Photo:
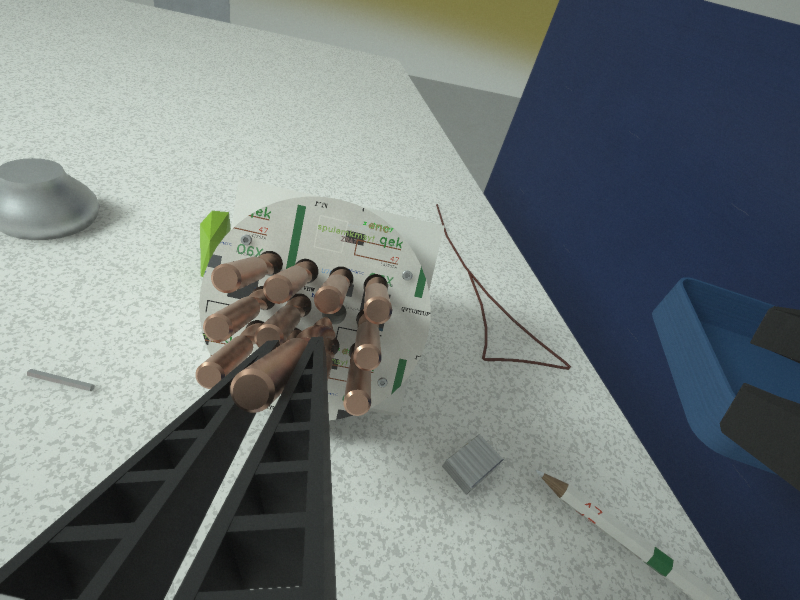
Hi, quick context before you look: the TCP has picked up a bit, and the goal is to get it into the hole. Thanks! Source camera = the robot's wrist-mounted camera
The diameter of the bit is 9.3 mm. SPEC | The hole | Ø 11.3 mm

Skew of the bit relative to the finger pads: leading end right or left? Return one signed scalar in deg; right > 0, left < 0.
0
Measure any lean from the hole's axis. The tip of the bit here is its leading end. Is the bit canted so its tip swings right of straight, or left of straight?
Right
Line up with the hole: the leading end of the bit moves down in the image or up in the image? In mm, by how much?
0.0 mm
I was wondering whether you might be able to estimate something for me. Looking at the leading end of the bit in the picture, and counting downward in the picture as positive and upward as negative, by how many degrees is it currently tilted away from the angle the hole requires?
+4°
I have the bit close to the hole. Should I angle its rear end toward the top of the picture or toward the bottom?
Bottom
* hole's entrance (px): (334, 312)
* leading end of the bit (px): (327, 328)
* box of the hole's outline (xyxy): [321, 300, 346, 324]
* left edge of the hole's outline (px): (321, 312)
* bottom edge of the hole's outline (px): (334, 324)
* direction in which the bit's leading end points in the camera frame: [0.03, -0.10, 0.99]
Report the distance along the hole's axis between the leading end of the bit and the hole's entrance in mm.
Unclear from nearly end-on: roughly 14 to 35 mm. A side view would settle it.
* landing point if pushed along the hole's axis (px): (334, 312)
